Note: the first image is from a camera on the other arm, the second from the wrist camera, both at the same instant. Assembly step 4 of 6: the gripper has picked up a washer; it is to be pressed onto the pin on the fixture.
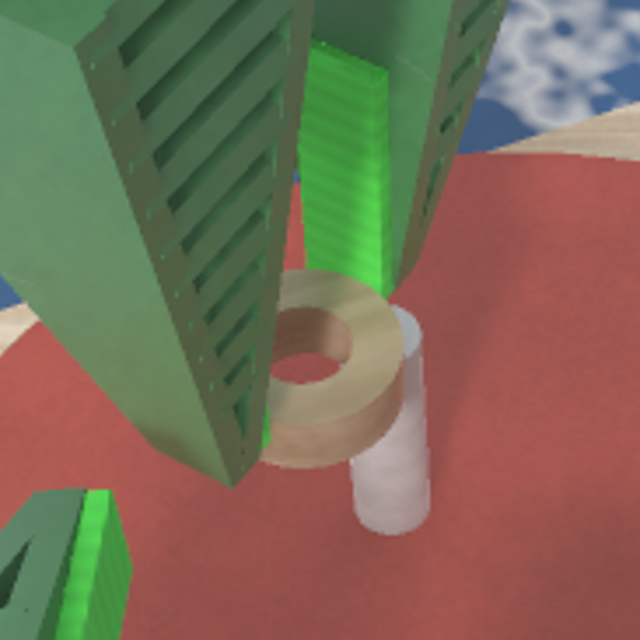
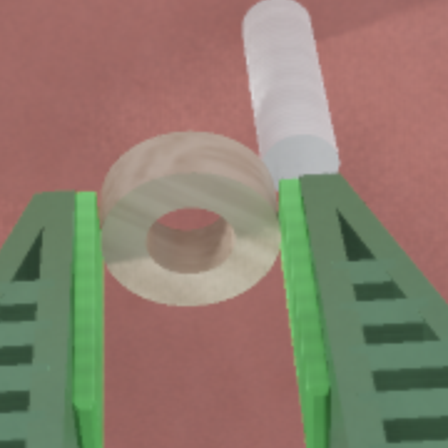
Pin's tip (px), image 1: (379, 335)
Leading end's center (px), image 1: (306, 391)
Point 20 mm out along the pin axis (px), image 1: (364, 150)
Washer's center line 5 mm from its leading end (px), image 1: (303, 349)
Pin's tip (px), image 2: (300, 165)
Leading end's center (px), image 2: (187, 197)
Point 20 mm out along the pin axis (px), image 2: (328, 324)
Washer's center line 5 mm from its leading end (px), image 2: (190, 237)
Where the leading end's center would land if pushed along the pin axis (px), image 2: (185, 173)
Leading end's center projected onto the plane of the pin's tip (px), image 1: (310, 419)
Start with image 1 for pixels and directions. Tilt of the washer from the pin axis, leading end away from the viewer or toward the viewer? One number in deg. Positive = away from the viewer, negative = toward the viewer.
+2
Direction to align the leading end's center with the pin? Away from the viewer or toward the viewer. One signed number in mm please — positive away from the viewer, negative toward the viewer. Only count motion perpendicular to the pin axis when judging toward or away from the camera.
+7.8
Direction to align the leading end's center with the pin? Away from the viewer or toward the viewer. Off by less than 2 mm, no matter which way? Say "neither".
Away
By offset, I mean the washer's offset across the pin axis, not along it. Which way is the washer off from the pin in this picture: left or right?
left
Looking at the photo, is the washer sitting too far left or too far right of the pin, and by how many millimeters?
Too far left, 6.0 mm
